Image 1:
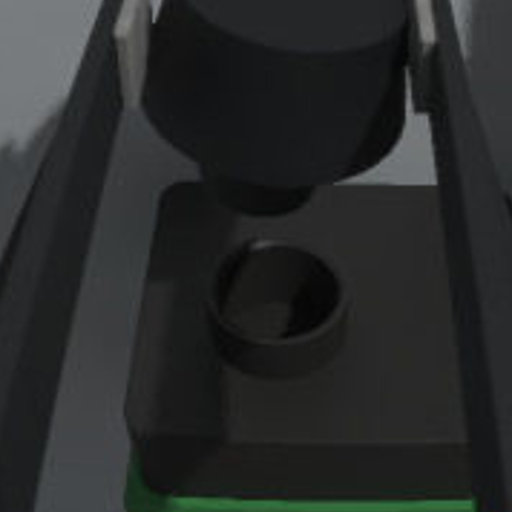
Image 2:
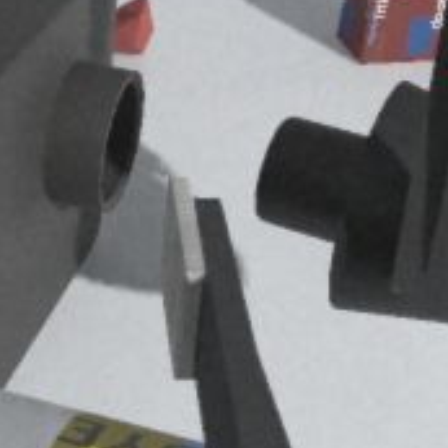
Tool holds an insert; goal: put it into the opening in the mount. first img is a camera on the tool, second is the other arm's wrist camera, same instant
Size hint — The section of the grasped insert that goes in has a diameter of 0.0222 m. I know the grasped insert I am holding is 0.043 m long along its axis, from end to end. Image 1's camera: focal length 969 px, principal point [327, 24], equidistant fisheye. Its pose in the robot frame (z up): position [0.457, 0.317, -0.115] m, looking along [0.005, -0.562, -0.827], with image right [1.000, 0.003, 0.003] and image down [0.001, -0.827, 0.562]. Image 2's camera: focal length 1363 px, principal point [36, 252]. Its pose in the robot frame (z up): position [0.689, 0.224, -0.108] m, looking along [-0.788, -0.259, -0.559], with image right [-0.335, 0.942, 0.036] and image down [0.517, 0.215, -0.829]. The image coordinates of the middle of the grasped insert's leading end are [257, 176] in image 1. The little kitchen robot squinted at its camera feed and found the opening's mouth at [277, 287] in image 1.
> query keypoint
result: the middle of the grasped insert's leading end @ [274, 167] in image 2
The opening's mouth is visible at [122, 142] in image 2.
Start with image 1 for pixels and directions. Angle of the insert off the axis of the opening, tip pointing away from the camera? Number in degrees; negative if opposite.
1
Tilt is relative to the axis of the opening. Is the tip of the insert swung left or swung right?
It's swung left.
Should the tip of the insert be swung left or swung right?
It should be swung right.
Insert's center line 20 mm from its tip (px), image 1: [272, 92]
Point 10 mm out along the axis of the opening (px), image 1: [276, 255]
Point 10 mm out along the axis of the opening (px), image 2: [168, 152]
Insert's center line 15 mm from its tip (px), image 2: [345, 188]
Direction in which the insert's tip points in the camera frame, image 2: [-0.87, -0.30, 0.39]
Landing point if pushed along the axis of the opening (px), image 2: [127, 136]
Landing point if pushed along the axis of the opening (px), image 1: [261, 286]
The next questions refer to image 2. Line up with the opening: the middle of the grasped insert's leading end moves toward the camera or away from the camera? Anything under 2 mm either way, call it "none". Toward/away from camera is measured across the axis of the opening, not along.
Toward
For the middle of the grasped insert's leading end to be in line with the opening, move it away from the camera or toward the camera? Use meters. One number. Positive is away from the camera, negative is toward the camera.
-0.003
